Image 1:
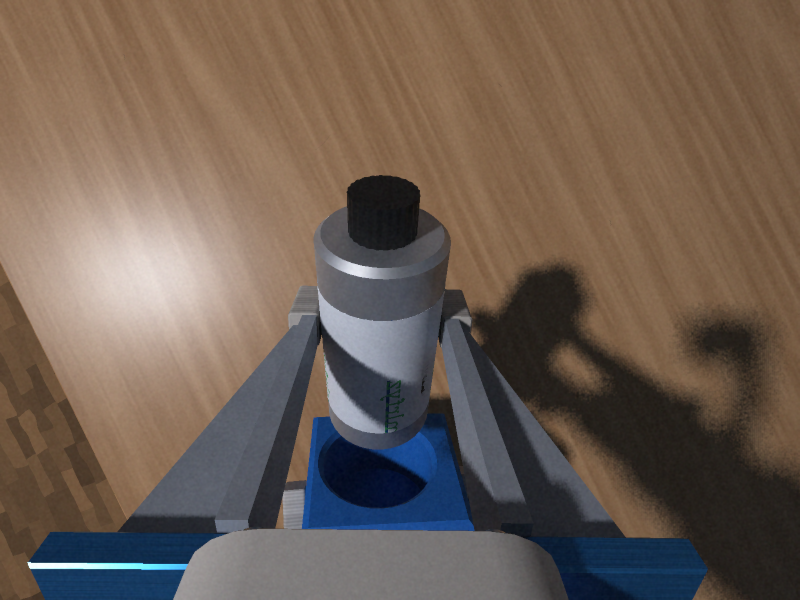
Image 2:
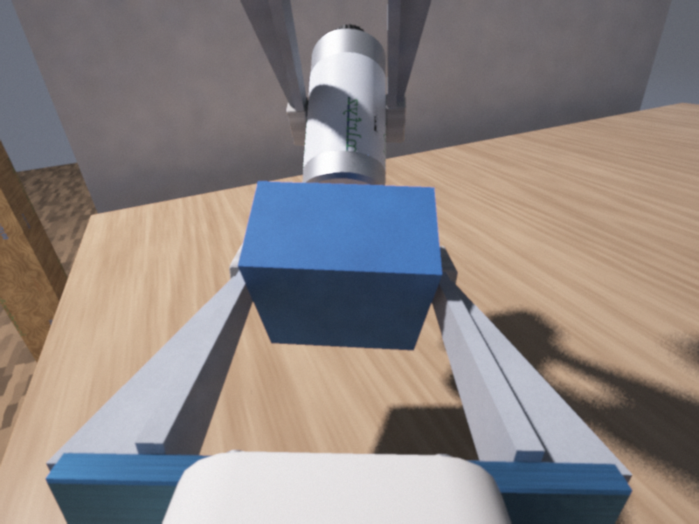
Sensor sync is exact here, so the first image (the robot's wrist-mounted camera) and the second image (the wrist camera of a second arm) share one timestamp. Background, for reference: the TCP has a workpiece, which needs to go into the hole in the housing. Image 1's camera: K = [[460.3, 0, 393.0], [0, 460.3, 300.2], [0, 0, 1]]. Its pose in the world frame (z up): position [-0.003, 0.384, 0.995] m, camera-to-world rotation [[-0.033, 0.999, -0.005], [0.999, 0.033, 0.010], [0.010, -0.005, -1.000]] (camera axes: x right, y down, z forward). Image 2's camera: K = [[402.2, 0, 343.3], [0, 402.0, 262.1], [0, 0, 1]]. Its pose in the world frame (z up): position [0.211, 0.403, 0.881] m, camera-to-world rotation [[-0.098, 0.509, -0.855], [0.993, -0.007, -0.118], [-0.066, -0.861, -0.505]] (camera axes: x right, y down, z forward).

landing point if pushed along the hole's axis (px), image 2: (340, 239)
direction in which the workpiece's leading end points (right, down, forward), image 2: [-0.03, 0.95, -0.31]
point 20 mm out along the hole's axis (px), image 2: (343, 199)
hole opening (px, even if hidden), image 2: (340, 235)
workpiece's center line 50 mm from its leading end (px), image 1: (380, 314)
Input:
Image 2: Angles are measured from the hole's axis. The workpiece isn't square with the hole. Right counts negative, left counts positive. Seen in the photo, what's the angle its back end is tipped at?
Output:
2.0°
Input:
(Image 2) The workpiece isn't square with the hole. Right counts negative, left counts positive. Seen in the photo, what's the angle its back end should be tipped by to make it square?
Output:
-2.0°
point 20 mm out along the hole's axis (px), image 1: (378, 420)
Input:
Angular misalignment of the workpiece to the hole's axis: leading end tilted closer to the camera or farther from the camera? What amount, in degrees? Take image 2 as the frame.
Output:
farther, 14.6°
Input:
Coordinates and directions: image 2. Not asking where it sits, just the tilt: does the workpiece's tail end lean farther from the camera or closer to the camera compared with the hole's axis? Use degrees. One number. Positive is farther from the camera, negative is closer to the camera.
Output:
-14.6
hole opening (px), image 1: (377, 458)
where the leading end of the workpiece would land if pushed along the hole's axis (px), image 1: (377, 453)
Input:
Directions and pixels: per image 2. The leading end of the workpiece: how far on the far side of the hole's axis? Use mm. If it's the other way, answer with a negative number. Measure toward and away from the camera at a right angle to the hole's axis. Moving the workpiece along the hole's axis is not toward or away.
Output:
+2.6
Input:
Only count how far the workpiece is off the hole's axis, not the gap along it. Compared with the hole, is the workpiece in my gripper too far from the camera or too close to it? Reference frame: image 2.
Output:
It's too far from the camera.
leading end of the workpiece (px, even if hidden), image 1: (378, 408)
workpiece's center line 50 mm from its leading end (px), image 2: (347, 107)
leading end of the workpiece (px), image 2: (343, 197)
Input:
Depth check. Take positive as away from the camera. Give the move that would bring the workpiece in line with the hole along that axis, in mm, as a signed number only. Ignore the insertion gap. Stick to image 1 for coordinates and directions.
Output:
-2.6
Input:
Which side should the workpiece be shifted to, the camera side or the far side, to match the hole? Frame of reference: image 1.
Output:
The camera side, 2.6 mm.
